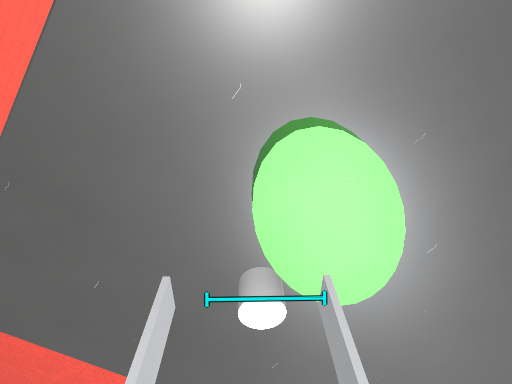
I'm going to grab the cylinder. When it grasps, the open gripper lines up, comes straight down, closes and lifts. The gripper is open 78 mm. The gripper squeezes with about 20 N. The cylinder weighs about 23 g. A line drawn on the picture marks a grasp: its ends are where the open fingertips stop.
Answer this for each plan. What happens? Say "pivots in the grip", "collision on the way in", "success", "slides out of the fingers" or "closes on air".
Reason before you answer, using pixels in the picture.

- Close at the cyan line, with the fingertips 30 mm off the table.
Open fingertips: (206, 299) and (324, 298)
Way in: clear.
Between the pads: nothing. They close 2 mm short of it.
Answer: closes on air
